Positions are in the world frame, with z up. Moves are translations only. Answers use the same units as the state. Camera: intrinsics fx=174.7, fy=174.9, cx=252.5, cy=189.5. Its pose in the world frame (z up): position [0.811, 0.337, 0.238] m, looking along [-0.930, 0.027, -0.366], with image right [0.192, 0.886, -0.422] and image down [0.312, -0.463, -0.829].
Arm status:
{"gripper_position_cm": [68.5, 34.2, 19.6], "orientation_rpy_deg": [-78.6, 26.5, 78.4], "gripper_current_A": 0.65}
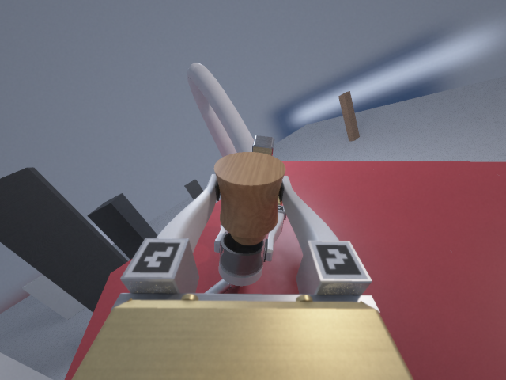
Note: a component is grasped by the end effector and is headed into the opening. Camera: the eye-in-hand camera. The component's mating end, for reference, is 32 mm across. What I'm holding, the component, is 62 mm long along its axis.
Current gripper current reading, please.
0.65 A

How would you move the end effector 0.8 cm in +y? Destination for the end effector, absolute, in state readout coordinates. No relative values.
[68.5, 35.0, 19.6]
